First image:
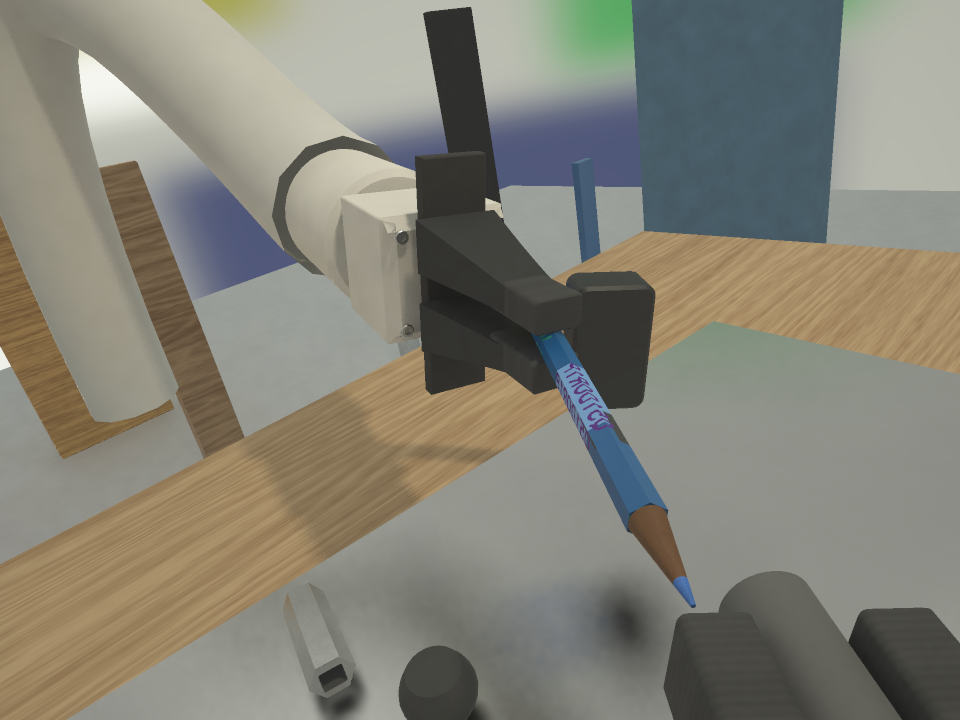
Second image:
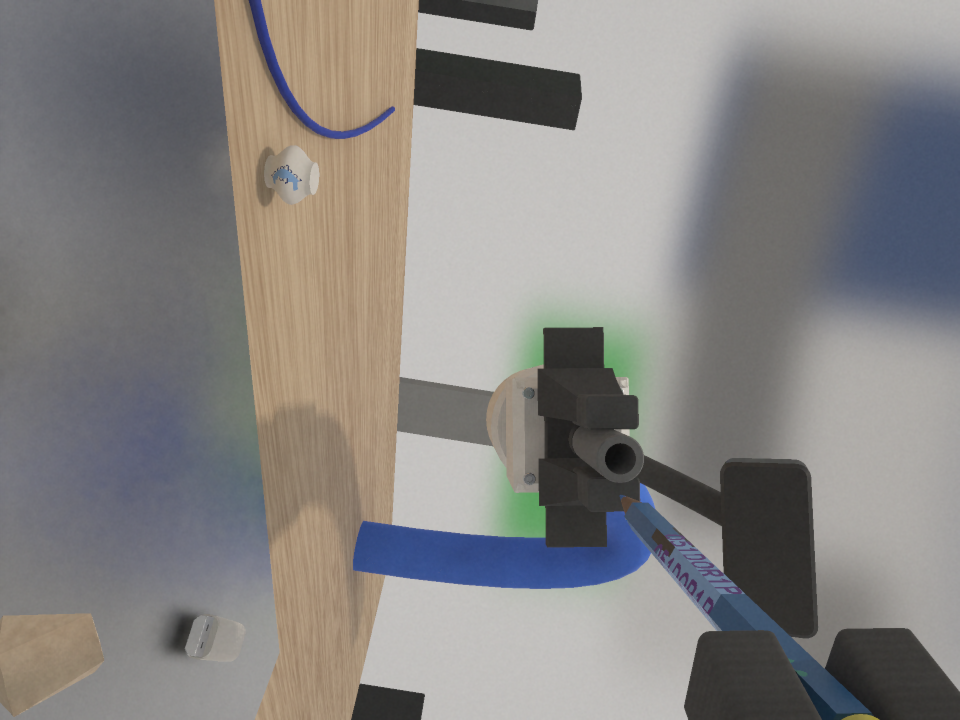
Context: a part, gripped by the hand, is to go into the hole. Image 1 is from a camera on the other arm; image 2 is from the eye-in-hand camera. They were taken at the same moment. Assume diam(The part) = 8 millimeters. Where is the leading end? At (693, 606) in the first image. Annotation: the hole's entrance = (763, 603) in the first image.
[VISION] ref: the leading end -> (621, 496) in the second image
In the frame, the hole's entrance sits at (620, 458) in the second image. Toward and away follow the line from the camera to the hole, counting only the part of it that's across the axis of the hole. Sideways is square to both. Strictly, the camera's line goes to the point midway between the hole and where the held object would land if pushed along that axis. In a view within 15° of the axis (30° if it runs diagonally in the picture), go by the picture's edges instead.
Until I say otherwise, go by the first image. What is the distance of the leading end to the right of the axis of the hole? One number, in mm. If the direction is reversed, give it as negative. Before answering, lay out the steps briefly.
Leading end at (693, 606), hole at (763, 603)
Gap along the axis ≈ 0.2 mm
Pushed straight in, it lands at (693, 607)
Its miss has a component of 63.2 px left
Scale that way ≈ 6.97 px/mm
Offset = 63.2 / 6.97 = 9.1 mm
Answer: -9.1

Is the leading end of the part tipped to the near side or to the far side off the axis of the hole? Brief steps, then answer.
Leading end at (693, 606)
50 mm back along its center line: (595, 423)
If it were straight, that would be at (608, 423)
The difference has a component of 5.8 px to the near side
At about 3.83 px/mm, that's 5.8 / 3.83 = 1.5 mm
Its back end leans asin(1.5 / 50) = 2° that way, so its leading end points to the far side
Answer: Far side

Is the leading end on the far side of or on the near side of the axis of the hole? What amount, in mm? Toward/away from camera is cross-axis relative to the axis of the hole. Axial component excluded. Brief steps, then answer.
The first image: leading end at (693, 606), hole at (763, 603)
The second image: leading end at (621, 496), hole at (620, 458)
Let g be the gap along the axis, d the offset away from the first image's camera, and s the offset to the right in the first image
s ≈ -9.1 mm
In the first image it looks 3.4 mm out along the axis: 0.8 g - 0.59 d - 0.03 s = 3.4
In the second image it looks 5.2 mm out along the axis: 0.28 g - 0.96 d - 0.04 s = 5.2
Solving: g = 0.2 mm, d = -5.0 mm
Answer: Near side, 5.0 mm
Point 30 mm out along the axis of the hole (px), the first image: (689, 478)
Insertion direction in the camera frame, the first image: [0.06, 0.44, -0.90]
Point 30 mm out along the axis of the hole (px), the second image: (653, 478)
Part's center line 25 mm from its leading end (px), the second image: (647, 524)
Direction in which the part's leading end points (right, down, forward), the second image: [-0.03, -0.05, 1.00]
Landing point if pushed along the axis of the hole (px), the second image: (620, 495)

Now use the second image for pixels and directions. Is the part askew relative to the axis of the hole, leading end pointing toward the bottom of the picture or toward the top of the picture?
Up
